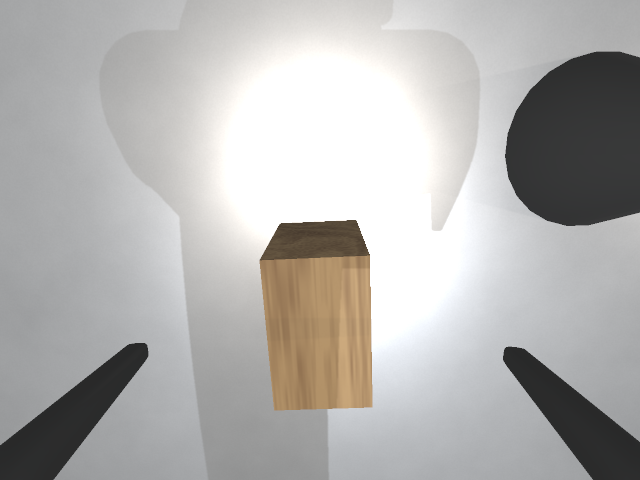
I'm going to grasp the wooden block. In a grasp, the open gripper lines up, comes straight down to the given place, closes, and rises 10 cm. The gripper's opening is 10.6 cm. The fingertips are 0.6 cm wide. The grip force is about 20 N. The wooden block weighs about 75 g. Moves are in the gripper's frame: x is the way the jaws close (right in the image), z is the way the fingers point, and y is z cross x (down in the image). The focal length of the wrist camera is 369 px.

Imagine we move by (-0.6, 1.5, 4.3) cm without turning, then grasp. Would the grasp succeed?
Yes
